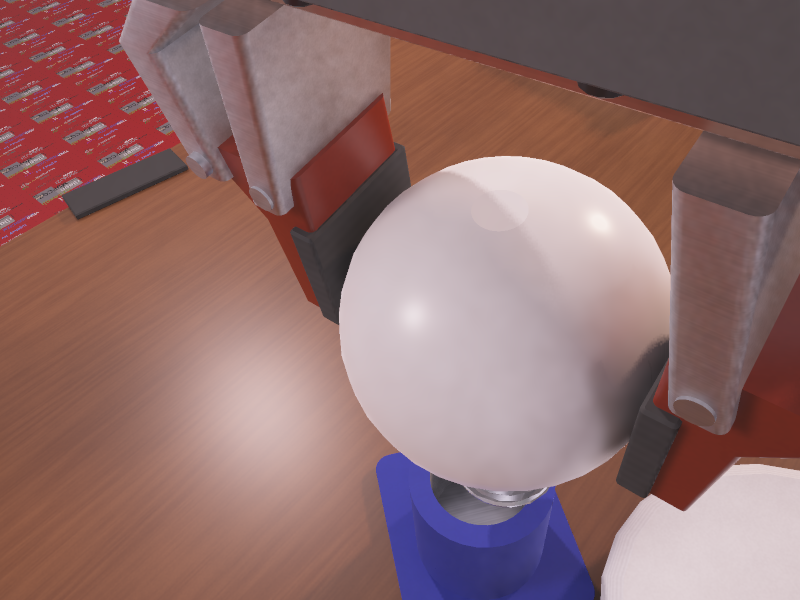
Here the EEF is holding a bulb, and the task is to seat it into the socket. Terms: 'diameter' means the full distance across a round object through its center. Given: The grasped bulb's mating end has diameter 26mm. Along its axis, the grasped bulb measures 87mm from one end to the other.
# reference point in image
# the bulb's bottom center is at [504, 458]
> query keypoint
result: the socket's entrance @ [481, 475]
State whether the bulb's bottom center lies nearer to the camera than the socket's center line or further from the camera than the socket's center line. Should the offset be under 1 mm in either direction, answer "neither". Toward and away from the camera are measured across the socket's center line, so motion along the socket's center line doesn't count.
Nearer
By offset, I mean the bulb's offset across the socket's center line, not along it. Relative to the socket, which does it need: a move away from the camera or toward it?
away
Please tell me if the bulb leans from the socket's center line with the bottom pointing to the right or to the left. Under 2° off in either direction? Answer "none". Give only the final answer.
Right
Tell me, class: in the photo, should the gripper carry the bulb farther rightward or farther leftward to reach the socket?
It should carry it farther leftward.
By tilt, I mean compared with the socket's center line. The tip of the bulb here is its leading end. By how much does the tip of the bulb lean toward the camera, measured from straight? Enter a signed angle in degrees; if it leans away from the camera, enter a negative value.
-7°
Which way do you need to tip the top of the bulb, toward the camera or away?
away
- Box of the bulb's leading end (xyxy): [457, 414, 553, 505]
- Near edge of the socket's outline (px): [477, 524]
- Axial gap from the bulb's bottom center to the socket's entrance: 16.5 mm
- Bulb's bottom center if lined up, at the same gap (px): [482, 443]
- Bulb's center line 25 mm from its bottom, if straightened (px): [509, 400]
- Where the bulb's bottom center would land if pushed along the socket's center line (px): [502, 489]
